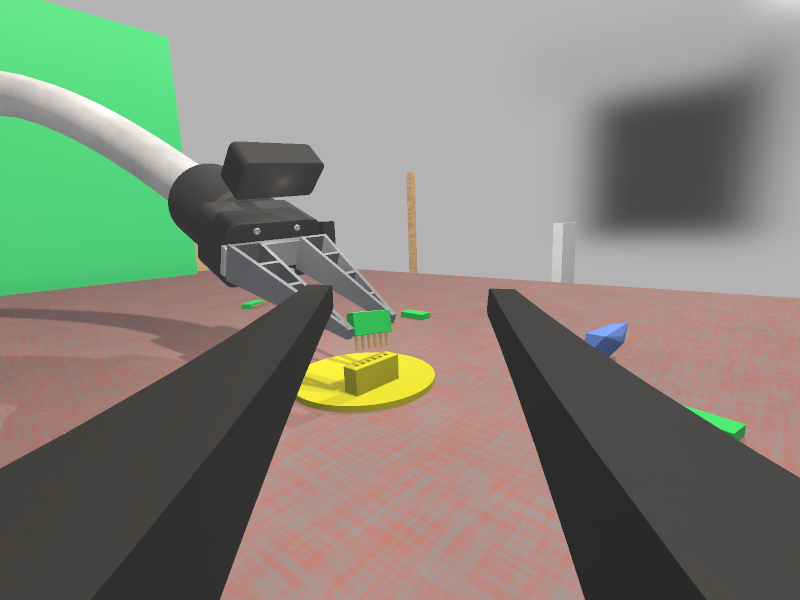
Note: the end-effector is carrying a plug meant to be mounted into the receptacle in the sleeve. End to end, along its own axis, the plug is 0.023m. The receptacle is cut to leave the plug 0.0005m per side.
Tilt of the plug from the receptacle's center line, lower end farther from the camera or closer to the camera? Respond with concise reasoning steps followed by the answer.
If it were straight, the plug would be seen about 73° from end-on
It's seen about 87° from end-on
Its top leans 87 - 73 = 14° farther from the camera, so its lower end points closer to the camera
Final answer: closer
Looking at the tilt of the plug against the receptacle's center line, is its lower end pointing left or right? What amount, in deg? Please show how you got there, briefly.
Lower end at (373, 348)
20 mm back along its center line: (369, 316)
If it were straight, that would be at (371, 316)
The difference has a component of 2.2 px left
At about 1.61 px/mm, that's 2.2 / 1.61 = 1.4 mm
Its top leans asin(1.4 / 20) = 4° that way, so its lower end points right
Final answer: right, 4°
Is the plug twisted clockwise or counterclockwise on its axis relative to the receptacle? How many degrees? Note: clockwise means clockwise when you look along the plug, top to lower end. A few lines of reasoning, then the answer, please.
Across its lower end, its midline runs from (356, 350) to (388, 345)
Matched to the receptacle, that would run from (356, 350) to (388, 345)
So it's rolled about 0°
Final answer: 0°
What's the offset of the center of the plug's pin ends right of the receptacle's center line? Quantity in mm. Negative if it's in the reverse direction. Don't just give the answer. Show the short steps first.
Lower end at (373, 348), receptacle at (371, 359)
Gap along the axis ≈ 7.5 mm
Pushed straight in, it lands at (373, 359)
Its miss has a component of 1.9 px right
Scale that way ≈ 1.6 px/mm
Offset = 1.9 / 1.6 = 1.2 mm
Final answer: +1.2
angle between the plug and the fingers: 54°
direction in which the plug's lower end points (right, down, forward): [0.12, 0.99, -0.06]
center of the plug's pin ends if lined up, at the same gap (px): (371, 348)
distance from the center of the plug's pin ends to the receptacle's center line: 1.2 mm
